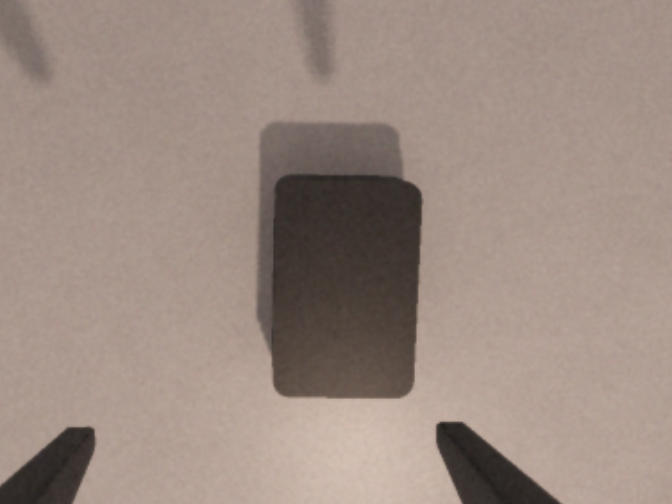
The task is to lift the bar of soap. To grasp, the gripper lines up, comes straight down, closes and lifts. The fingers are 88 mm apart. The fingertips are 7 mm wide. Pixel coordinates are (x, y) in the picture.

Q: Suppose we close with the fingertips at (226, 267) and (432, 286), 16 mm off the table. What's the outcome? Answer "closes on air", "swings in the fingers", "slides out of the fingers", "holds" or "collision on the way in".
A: holds
